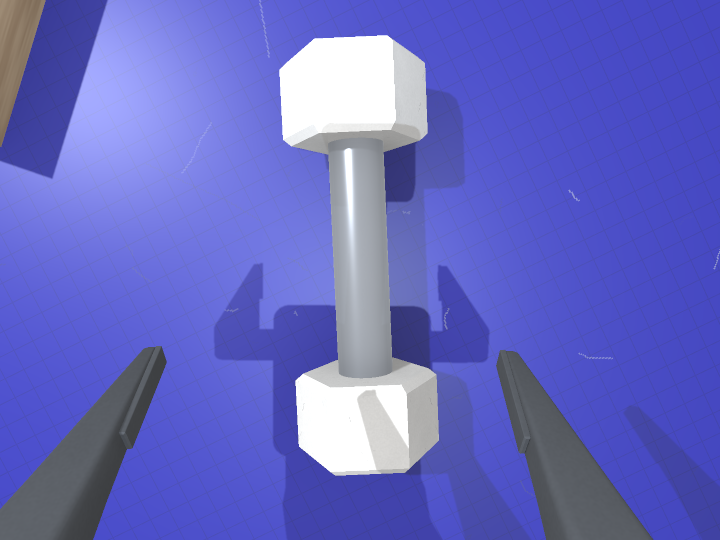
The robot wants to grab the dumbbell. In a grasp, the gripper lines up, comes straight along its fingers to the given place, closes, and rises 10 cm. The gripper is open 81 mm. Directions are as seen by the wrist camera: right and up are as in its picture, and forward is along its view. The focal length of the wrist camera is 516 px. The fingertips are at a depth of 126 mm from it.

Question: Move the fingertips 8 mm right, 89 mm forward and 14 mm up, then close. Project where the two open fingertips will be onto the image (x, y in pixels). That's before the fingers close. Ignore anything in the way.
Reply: (265, 285) and (460, 287)

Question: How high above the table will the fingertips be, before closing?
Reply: 40 mm

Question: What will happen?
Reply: It slips out as the fingers close.

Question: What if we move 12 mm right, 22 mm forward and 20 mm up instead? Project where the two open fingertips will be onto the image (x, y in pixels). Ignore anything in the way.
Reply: (235, 271) and (517, 274)

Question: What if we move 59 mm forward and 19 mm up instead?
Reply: (226, 275) and (453, 277)

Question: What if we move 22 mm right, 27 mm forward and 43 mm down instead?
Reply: (273, 485) and (547, 488)

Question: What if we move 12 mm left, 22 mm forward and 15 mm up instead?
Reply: (153, 289) and (435, 292)

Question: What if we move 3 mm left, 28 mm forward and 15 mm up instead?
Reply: (189, 286) and (462, 290)

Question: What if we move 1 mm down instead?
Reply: (164, 355) and (497, 359)
